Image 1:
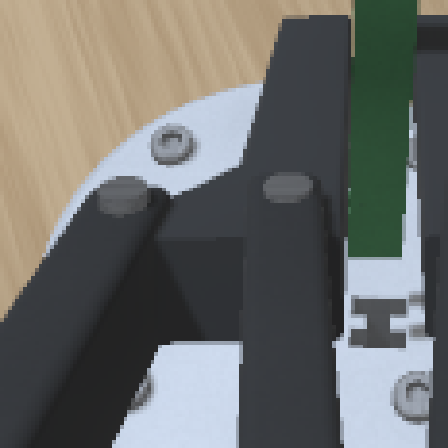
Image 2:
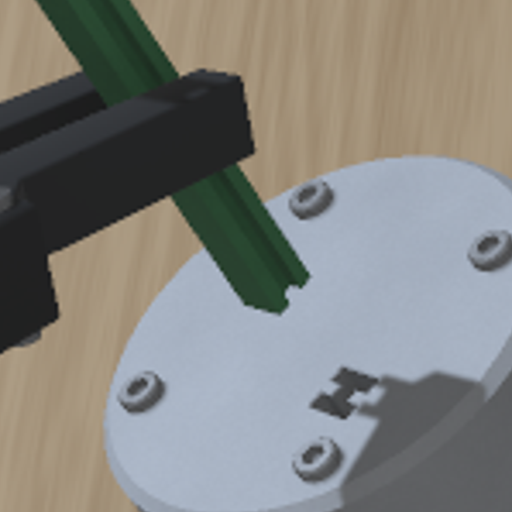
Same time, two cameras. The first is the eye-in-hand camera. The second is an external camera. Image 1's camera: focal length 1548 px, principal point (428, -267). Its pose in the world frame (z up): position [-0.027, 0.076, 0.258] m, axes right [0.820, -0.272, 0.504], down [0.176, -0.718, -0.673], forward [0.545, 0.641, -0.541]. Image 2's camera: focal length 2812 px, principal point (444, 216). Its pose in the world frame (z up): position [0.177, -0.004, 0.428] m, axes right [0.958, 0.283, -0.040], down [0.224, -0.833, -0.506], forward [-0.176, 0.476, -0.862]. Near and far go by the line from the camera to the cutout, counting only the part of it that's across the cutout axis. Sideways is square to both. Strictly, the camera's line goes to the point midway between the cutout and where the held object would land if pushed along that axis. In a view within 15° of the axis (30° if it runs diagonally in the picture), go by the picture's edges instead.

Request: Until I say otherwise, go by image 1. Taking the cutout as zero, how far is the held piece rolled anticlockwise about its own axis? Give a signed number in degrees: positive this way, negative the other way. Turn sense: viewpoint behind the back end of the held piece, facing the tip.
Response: 3.4

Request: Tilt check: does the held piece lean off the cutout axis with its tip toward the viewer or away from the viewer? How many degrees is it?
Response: Away, 0.3 deg

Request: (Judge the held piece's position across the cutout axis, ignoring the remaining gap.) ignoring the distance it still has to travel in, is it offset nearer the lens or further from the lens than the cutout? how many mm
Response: further from the lens, 1 mm

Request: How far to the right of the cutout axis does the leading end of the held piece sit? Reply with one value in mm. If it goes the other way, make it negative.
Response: 0
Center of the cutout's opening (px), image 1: (378, 321)
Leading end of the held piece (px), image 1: (374, 234)
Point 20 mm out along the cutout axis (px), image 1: (378, 239)
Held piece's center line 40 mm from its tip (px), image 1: (383, 37)
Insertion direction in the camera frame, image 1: [-0.01, 0.79, 0.61]
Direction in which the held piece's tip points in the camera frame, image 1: [-0.05, 0.79, 0.62]
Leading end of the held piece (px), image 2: (277, 291)
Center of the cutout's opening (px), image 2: (343, 392)
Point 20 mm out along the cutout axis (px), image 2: (276, 295)
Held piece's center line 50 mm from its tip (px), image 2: (98, 24)
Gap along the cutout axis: 20 mm
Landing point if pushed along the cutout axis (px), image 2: (344, 387)
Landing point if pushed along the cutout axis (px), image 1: (375, 316)
